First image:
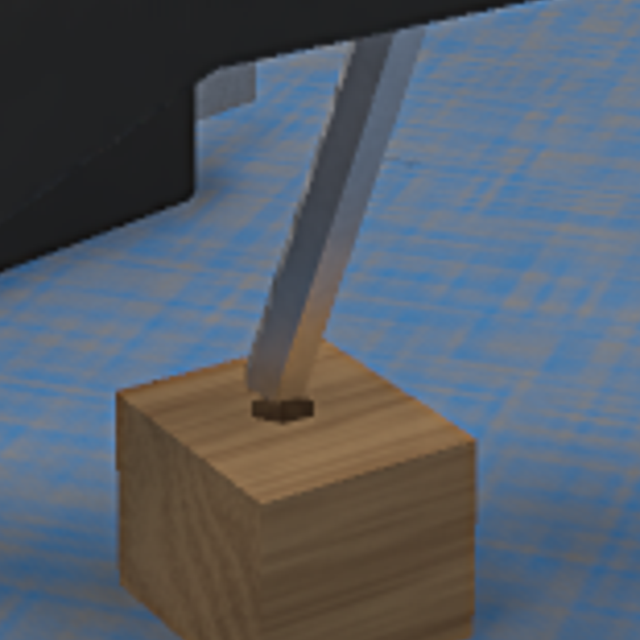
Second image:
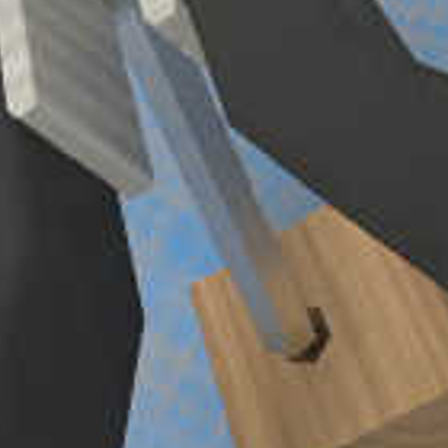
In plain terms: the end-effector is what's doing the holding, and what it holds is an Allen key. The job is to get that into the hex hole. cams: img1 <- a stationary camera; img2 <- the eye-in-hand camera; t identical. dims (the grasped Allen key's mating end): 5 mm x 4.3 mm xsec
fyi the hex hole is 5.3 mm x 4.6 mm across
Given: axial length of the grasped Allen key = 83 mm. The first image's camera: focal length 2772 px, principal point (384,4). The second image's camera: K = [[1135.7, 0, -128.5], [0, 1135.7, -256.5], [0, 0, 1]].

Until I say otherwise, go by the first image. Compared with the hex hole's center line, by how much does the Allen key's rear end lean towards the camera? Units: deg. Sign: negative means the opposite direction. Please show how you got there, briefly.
If it were straight, the Allen key would be seen about 65° from end-on
It's seen about 50° from end-on
Its rear end leans 65 - 50 = 15° towards the camera, so its tip points away from the camera
Final answer: 15
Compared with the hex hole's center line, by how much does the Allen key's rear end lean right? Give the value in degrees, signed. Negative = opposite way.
14
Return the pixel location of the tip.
(273,383)
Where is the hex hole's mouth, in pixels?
(282,408)
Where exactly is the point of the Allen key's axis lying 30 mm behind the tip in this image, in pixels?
(380,57)
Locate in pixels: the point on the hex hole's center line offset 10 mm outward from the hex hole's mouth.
(282,283)
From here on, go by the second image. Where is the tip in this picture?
(287,332)
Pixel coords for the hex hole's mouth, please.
(303,334)
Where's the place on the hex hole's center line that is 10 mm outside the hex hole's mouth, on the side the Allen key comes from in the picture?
(231,282)
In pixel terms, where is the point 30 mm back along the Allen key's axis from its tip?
(170,76)
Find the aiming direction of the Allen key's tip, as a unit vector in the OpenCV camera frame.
[0.42, 0.82, 0.38]
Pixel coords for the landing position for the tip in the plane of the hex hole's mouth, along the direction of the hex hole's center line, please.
(301,342)
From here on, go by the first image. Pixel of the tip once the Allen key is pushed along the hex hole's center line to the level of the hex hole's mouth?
(273,408)
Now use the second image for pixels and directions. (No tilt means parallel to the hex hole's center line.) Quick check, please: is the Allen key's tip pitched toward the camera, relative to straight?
No
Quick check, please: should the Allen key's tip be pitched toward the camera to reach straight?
Yes
